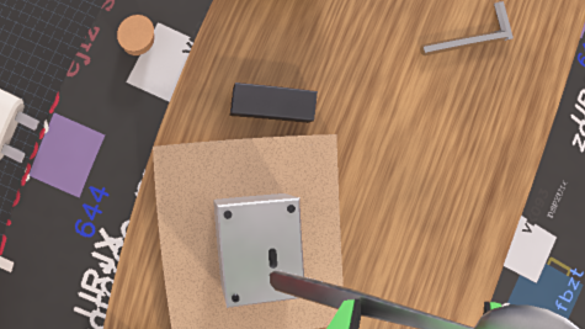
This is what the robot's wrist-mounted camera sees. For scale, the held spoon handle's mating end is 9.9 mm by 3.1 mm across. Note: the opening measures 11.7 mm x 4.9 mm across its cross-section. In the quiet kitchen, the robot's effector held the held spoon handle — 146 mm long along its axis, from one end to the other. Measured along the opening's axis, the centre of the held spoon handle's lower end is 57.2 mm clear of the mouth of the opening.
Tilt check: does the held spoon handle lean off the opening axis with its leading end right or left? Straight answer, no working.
Left
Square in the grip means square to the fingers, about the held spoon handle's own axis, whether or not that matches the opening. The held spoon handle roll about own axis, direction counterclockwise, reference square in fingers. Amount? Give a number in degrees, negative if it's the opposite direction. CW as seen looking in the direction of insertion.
1
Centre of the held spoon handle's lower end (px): [271, 278]
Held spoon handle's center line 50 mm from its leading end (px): [350, 301]
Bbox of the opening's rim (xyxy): [268, 248, 277, 268]
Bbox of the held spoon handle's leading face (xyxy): [269, 272, 273, 285]
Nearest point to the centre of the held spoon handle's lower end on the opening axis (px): [291, 279]
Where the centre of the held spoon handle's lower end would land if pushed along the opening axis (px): [256, 257]
